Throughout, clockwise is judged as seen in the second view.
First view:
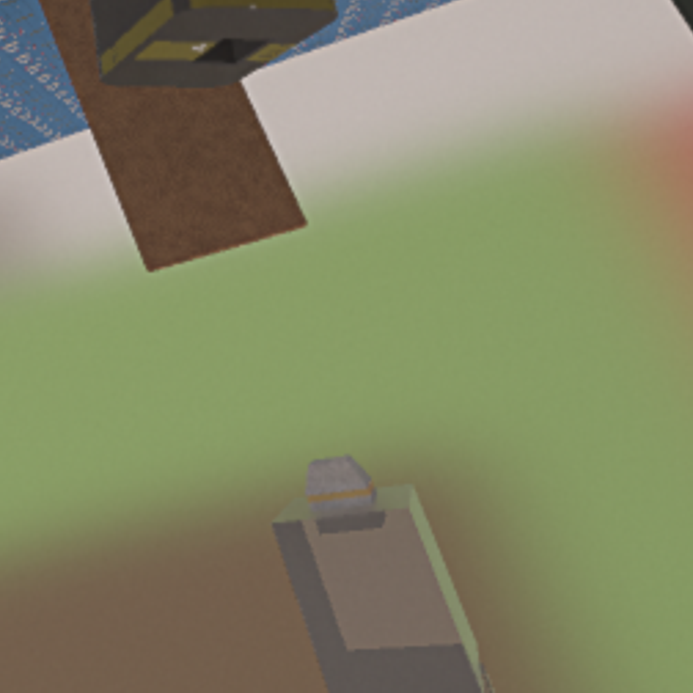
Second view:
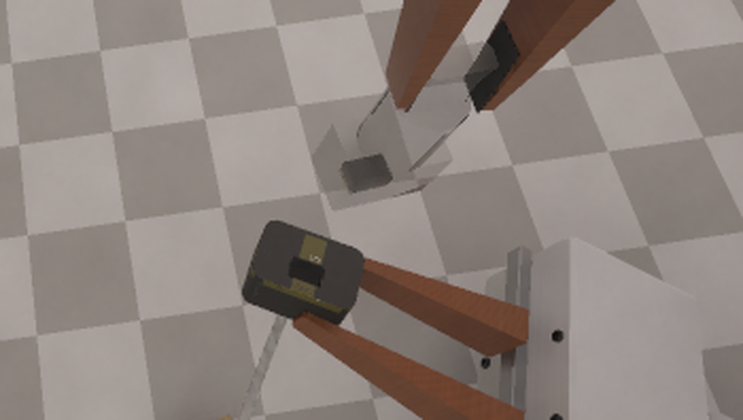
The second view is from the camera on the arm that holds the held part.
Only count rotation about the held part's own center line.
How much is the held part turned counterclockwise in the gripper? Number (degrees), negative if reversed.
14

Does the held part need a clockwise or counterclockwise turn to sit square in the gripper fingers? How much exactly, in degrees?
14° clockwise
